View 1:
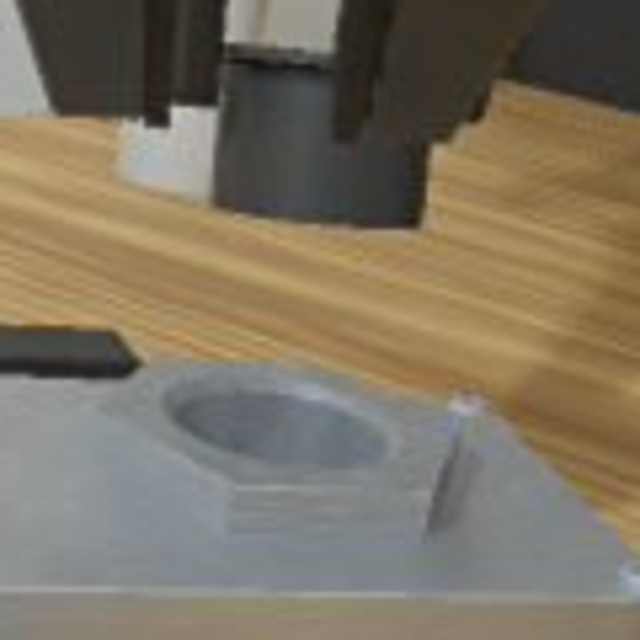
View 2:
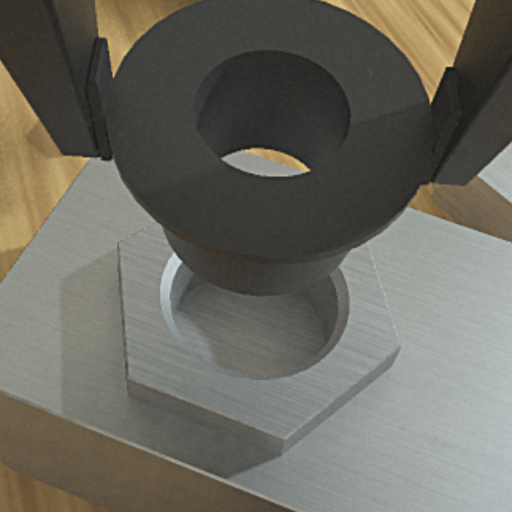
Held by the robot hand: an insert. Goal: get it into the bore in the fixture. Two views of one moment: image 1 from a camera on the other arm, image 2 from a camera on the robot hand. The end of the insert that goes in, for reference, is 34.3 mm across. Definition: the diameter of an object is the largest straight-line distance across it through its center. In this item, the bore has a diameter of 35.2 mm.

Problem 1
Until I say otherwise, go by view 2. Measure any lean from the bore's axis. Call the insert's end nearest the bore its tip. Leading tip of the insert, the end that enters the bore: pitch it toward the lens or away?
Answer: Toward the lens

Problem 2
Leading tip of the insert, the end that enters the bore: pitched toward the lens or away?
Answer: Away

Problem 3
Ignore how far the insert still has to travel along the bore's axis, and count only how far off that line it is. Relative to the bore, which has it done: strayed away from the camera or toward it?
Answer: toward

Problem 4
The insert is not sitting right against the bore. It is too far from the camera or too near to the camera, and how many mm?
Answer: Too near to the camera, by 4.1 mm.

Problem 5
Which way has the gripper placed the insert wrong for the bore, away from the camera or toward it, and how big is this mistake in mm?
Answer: Toward the camera, 4.1 mm.

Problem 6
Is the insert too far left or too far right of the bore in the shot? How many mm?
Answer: Left, 2.1 mm

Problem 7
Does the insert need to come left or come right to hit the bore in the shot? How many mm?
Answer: Right, 2.1 mm
